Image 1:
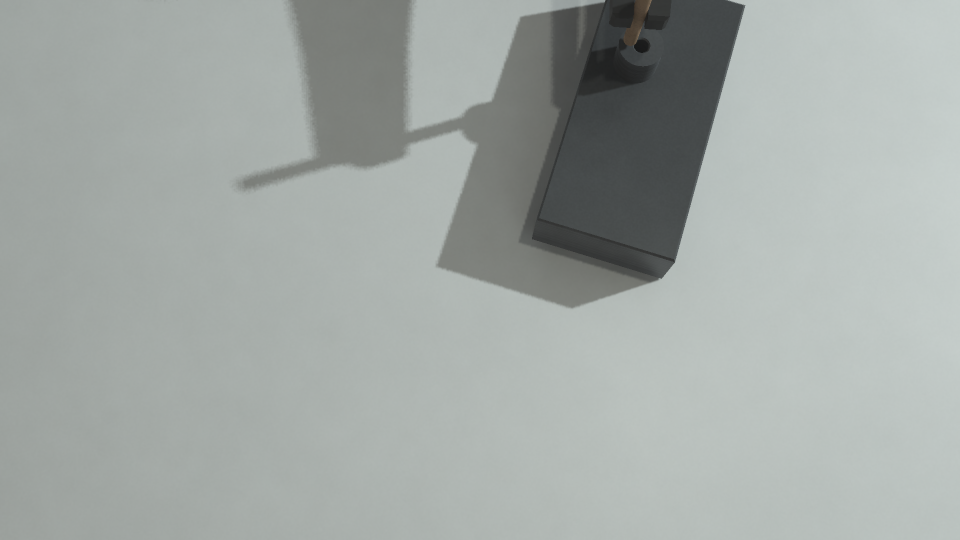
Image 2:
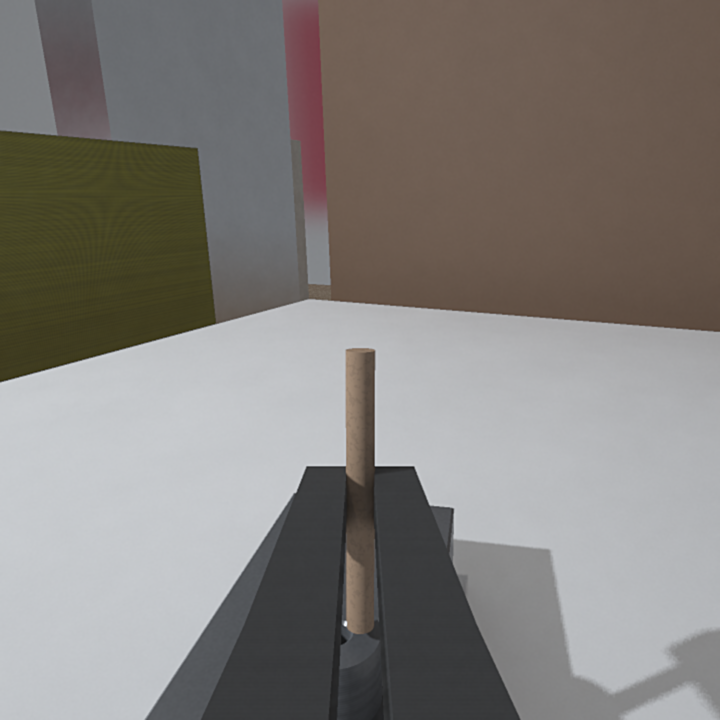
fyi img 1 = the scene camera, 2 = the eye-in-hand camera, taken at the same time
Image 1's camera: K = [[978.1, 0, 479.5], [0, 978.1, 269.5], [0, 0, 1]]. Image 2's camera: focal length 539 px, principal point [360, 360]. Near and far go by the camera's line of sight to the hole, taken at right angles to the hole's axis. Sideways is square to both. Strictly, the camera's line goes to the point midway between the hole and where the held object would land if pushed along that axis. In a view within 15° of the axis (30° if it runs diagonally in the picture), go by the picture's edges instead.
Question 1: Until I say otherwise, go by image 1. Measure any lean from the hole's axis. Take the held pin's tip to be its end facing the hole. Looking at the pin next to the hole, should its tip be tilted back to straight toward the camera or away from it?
Its tip should be tilted back toward the camera.

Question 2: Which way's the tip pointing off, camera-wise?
Away from the camera.

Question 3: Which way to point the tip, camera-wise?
Toward the camera.

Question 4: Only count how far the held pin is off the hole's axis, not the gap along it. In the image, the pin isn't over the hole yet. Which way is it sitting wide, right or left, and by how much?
Left, 4 mm

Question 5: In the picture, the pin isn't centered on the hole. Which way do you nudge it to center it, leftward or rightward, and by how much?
Rightward, 4 mm

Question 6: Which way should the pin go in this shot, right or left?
It should go right.
